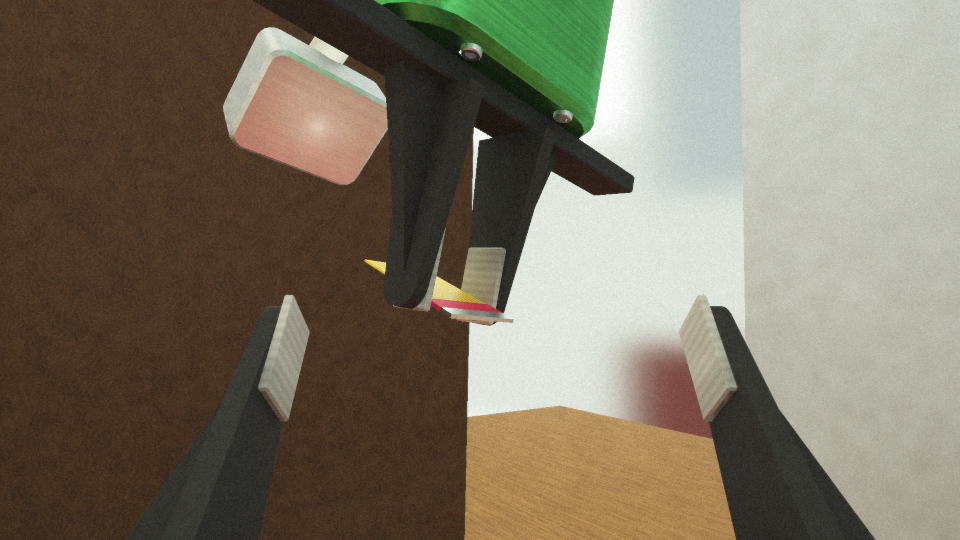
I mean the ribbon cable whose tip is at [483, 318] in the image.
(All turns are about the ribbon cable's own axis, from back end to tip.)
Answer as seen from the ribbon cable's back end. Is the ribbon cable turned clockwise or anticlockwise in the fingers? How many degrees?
6° clockwise
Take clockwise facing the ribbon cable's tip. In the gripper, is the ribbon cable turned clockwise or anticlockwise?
anticlockwise
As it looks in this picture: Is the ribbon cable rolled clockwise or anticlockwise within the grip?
anticlockwise
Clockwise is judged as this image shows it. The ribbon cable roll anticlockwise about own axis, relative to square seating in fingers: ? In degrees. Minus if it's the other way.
6
